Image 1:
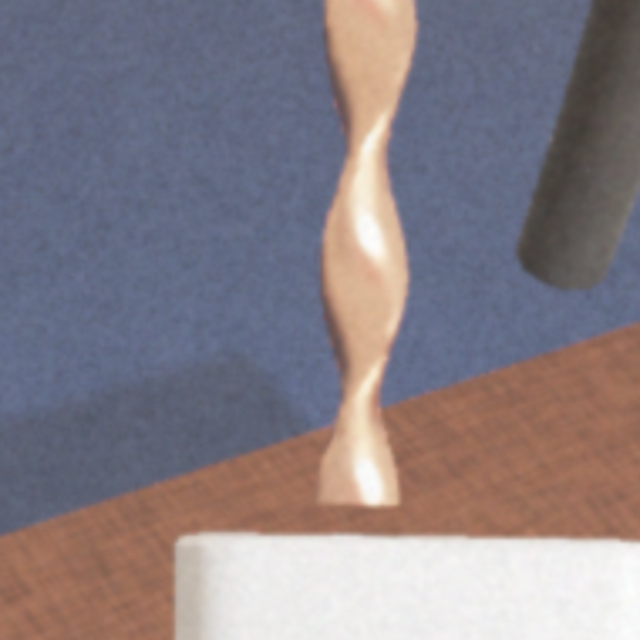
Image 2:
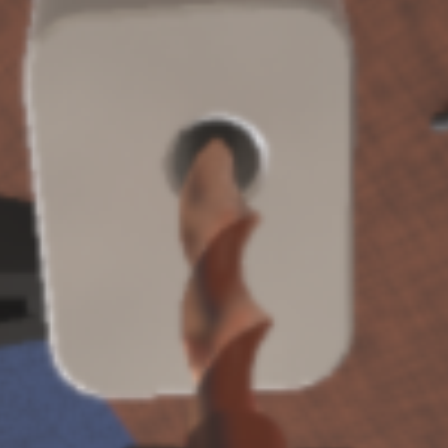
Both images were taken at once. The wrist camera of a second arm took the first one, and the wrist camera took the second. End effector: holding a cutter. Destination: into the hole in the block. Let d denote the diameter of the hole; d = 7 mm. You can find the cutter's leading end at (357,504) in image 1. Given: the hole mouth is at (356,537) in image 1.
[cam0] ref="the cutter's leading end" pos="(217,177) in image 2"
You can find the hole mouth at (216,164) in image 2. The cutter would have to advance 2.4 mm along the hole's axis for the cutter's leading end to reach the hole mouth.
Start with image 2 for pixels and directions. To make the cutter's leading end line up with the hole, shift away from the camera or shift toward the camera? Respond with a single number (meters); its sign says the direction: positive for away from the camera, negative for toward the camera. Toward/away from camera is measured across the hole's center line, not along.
0.0000
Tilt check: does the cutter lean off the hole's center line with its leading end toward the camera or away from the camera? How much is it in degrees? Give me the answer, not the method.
0.0 deg
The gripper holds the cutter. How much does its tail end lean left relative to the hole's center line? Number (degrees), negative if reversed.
0.0
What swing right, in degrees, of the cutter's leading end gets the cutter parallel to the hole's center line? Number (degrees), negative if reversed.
0.0
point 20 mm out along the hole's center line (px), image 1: (363,248)
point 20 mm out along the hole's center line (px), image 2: (224,281)
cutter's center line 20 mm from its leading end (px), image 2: (225,298)
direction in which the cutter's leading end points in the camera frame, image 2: [0.03, -0.60, 0.80]
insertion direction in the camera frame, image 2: [0.03, -0.60, 0.80]
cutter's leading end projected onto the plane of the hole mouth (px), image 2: (216,164)
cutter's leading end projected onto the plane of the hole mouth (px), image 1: (356,537)
